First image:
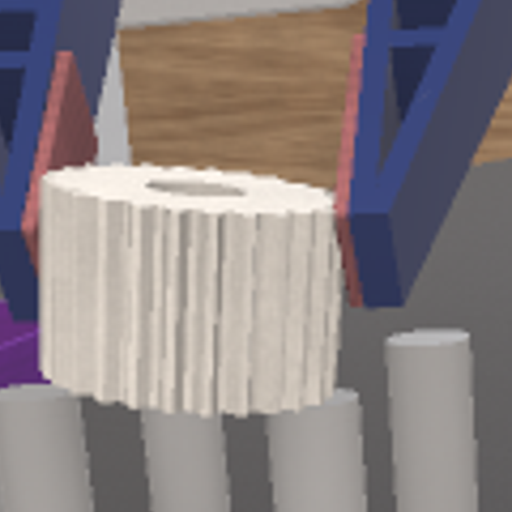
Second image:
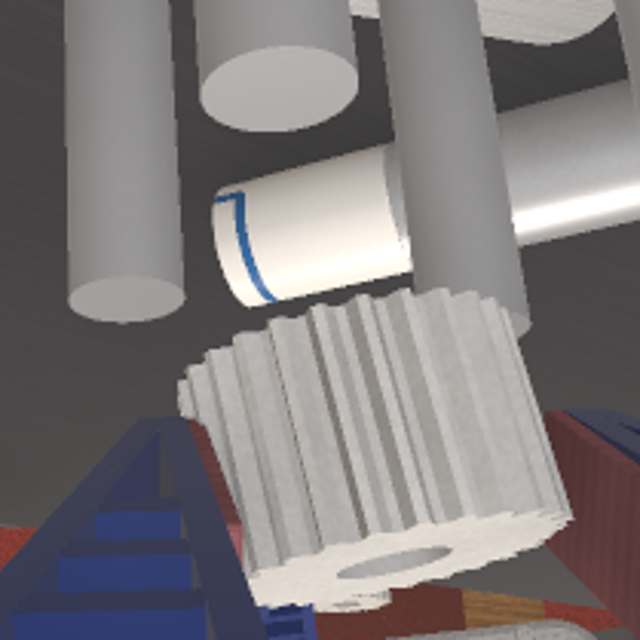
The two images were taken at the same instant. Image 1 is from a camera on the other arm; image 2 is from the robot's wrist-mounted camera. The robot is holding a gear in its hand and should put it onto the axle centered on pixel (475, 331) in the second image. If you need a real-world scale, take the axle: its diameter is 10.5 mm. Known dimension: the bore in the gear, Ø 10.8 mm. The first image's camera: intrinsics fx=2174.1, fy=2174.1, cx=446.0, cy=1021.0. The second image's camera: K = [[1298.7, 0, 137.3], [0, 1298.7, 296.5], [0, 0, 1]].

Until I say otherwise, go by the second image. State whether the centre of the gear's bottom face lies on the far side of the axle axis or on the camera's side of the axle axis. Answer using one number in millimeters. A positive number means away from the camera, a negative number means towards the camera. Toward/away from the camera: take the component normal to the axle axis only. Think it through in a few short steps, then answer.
The second image: leading end at (340, 359), axle at (475, 331)
The first image: leading end at (189, 380), axle at (311, 398)
Let g be the gap along the axis, d the offset away from the second image's camera, and s the offset to the right in the second image
s ≈ -13.2 mm
In the second image it looks 1.0 mm out along the axis: 0.94 g + 0.35 d + 0.02 s = 1.0
In the first image it looks 2.9 mm out along the axis: 0.98 g - 0.19 d + 0.02 s = 2.9
Solving: g = 2.6 mm, d = -3.3 mm
So: -3.3
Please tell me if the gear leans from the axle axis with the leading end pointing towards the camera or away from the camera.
towards
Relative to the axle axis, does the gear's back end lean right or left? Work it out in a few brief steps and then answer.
Leading end at (340, 359)
20 mm back along its center line: (393, 561)
If it were straight, that would be at (361, 564)
The difference has a component of 31.4 px right
At about 11.07 px/mm, that's 31.4 / 11.07 = 2.8 mm
Its back end leans asin(2.8 / 20) = 8° that way, so its leading end points left
So: right
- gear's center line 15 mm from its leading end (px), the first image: (194, 239)
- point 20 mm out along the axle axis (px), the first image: (296, 208)
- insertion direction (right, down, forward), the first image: [0.06, 0.89, 0.46]
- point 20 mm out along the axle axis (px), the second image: (505, 531)
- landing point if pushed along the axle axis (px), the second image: (338, 335)
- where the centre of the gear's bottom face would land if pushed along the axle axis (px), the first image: (191, 403)
